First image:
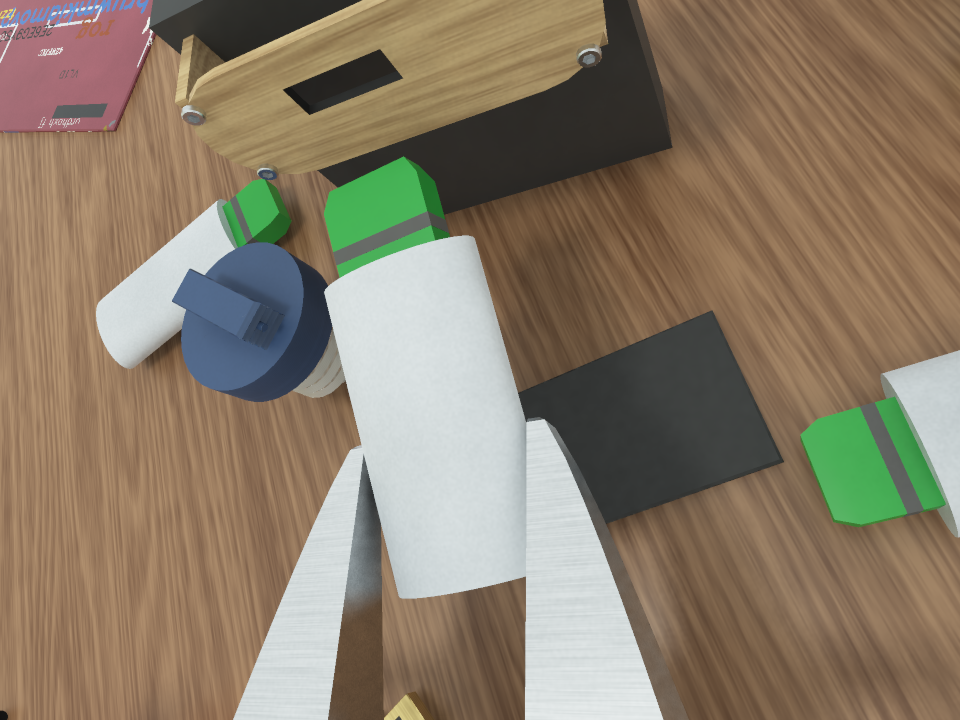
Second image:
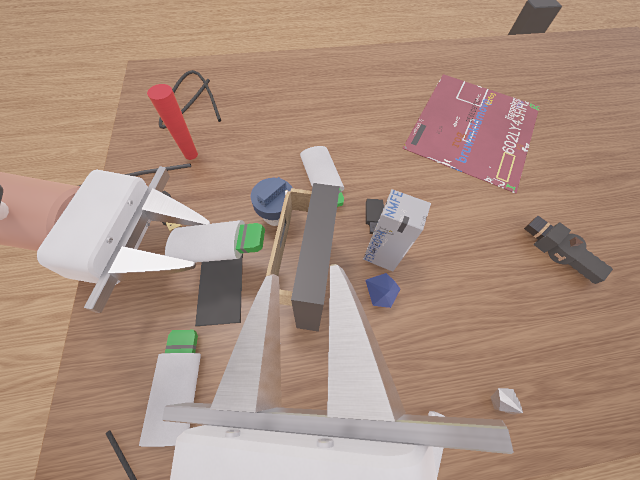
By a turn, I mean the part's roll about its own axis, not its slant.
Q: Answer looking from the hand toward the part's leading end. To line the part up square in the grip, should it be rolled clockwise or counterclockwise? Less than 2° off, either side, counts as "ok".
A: ok
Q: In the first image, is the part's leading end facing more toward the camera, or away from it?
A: Away
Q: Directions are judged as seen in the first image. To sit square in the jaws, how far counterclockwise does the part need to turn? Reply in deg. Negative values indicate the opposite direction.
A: 1
